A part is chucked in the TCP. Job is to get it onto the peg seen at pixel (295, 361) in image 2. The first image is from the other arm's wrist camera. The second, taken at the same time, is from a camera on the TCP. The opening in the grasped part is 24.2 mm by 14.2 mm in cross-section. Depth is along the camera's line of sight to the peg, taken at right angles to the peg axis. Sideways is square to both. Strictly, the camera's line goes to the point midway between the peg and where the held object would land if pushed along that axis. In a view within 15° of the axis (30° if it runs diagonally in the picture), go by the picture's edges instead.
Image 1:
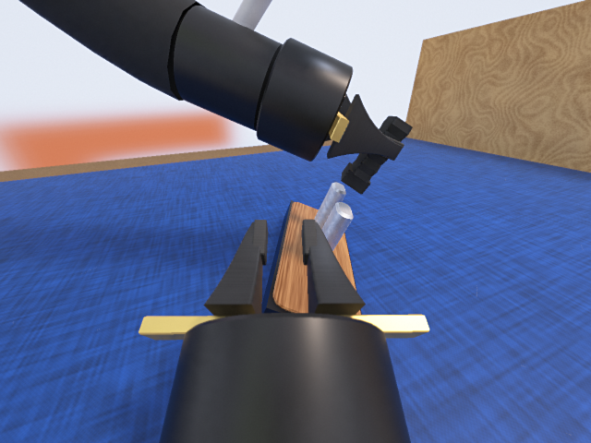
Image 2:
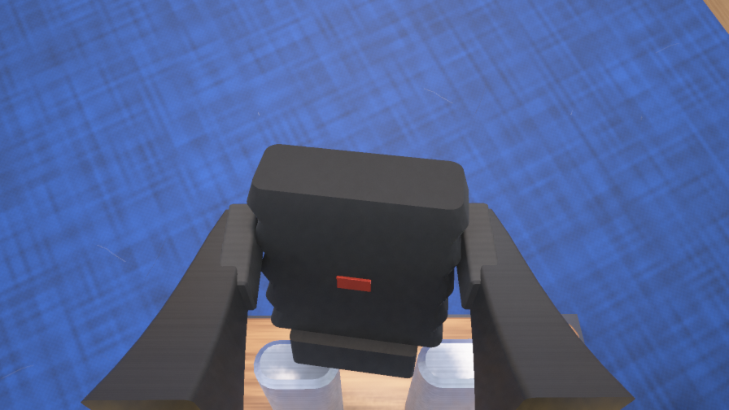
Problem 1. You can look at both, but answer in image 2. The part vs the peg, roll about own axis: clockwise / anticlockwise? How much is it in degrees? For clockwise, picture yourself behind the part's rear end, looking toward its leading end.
clockwise, 9 degrees
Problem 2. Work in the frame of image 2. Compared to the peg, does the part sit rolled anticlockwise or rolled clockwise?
clockwise
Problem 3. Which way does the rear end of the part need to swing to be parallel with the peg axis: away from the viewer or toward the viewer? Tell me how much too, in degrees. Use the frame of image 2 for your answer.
toward, 9 degrees
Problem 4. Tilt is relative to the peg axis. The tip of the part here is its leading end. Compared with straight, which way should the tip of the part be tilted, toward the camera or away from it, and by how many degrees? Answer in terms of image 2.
Away from the camera, 9°
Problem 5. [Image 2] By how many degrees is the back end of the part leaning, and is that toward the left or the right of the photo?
2°, toward the right.
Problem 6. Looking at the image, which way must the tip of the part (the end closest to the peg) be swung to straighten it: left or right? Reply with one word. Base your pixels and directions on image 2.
right
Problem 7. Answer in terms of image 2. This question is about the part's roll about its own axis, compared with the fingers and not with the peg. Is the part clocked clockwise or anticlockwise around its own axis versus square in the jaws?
clockwise
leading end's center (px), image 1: [351, 182]
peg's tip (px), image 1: [339, 186]
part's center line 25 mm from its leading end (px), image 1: [370, 157]
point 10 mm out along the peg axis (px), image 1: [344, 177]
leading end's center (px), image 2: [357, 335]
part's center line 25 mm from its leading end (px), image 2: [358, 277]
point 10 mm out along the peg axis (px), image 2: [291, 348]
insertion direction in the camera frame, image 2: [-0.01, 0.58, 0.82]
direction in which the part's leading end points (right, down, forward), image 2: [-0.01, 0.71, 0.71]
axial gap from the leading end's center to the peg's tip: 12 mm
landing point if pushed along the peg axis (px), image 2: [358, 351]
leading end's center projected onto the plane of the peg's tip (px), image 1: [344, 194]
